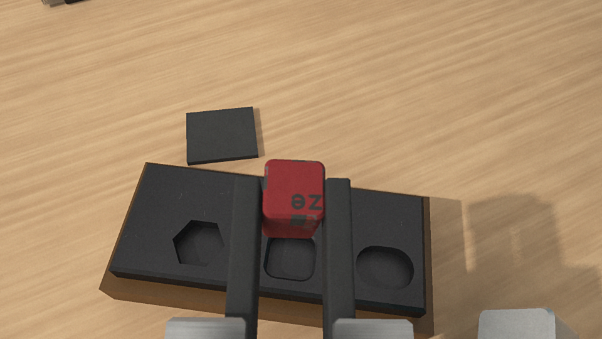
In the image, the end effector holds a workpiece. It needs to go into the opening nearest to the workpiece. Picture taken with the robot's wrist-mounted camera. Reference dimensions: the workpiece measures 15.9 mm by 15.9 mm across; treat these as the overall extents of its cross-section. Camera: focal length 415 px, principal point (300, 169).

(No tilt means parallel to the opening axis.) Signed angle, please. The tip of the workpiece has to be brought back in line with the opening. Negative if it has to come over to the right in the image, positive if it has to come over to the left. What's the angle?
-3.8°
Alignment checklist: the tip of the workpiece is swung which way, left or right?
left
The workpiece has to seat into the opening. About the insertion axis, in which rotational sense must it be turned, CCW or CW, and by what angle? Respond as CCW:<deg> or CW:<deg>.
CW:7.2
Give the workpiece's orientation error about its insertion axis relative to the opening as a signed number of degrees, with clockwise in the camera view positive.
-7.2°
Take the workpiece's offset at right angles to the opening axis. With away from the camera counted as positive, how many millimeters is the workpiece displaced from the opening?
-10.2 mm
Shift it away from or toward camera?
Away
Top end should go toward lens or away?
away
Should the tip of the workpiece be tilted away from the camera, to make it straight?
No
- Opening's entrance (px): (290, 254)
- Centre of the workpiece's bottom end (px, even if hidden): (288, 212)
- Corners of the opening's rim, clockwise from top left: (271, 230), (316, 235), (311, 280), (263, 274)
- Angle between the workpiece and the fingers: 89.6°
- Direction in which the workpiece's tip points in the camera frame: [-0.09, 0.37, 0.93]
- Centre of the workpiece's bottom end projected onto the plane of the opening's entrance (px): (288, 276)
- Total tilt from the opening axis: 9.5°
